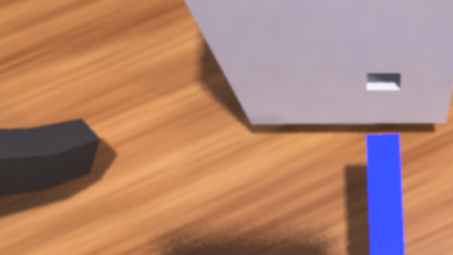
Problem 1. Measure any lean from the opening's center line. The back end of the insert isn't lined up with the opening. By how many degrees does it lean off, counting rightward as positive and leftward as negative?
+2°
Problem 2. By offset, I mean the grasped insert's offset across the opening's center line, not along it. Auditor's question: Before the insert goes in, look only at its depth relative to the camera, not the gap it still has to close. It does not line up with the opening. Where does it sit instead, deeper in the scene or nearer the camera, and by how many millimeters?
Nearer the camera, 2.1 mm
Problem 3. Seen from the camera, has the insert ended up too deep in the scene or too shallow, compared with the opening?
Too shallow
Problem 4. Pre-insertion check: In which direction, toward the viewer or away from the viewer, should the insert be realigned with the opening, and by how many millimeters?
Away from the viewer, 2.1 mm
